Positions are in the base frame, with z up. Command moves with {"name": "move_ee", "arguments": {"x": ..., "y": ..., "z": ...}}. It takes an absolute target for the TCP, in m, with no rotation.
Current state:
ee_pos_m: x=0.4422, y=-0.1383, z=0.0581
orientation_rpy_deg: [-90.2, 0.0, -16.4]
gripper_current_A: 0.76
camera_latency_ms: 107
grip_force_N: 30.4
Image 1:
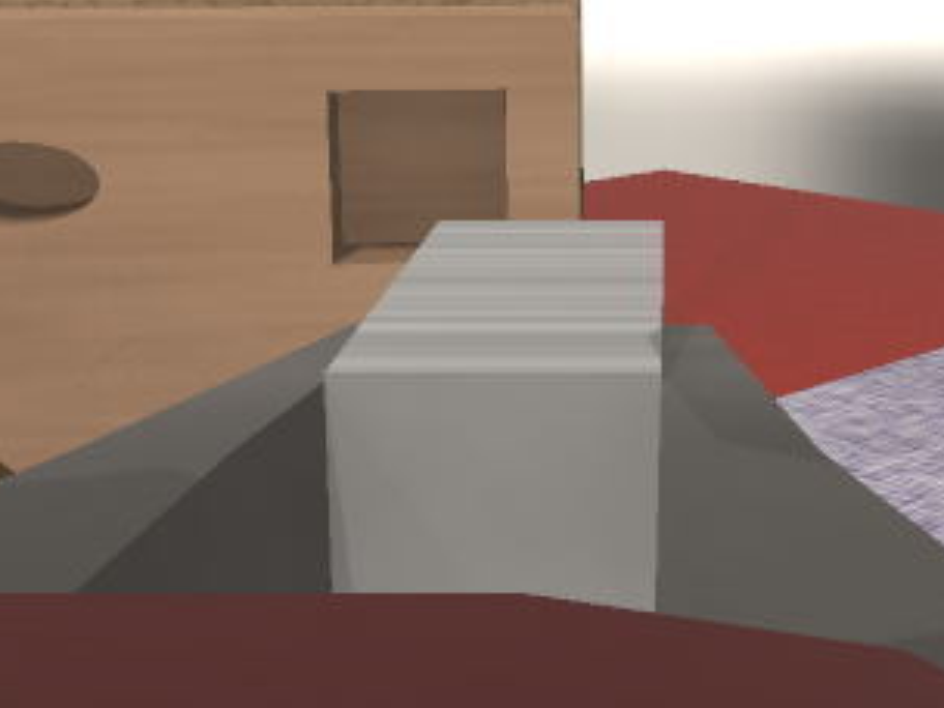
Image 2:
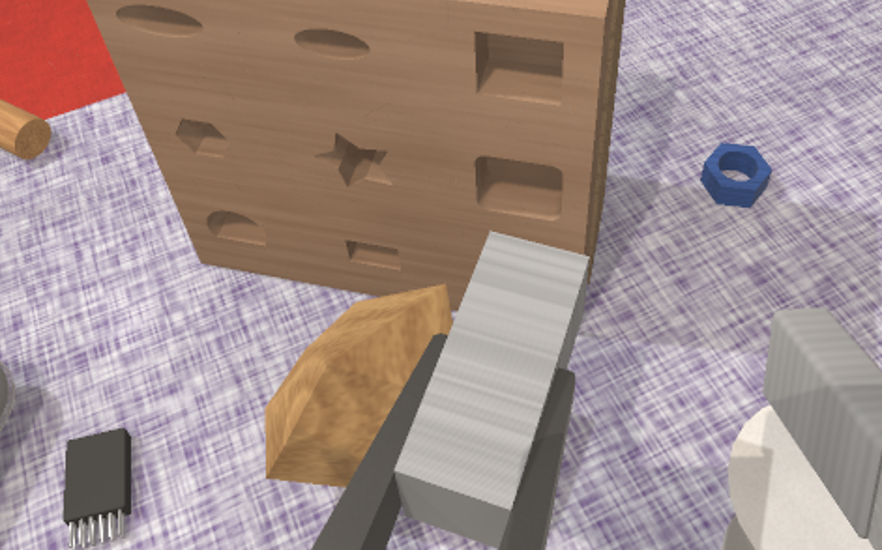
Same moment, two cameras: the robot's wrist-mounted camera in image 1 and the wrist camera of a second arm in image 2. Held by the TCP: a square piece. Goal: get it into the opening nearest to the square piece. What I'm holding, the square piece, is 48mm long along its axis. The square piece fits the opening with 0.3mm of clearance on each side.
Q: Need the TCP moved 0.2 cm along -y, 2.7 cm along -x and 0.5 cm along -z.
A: {"name": "move_ee", "arguments": {"x": 0.4152, "y": -0.1403, "z": 0.0531}}
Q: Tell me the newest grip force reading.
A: 30.4 N
